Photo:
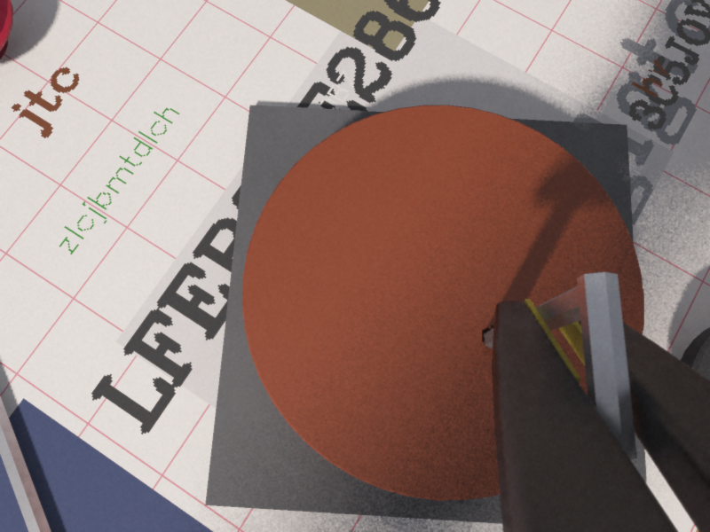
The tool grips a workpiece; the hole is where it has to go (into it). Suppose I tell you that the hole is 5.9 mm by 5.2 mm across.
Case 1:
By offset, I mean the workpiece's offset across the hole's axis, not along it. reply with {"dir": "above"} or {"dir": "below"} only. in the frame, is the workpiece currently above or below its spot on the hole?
{"dir": "below"}

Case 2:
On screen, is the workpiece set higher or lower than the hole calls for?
lower

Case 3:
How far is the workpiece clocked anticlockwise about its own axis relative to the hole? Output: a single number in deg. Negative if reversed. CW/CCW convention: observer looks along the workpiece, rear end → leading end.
3.3
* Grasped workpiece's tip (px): (493, 339)
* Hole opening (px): (492, 335)
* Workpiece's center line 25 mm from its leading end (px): (520, 328)
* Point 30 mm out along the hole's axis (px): (524, 321)
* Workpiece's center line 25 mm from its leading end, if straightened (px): (520, 328)
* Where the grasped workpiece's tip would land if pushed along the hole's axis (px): (492, 340)
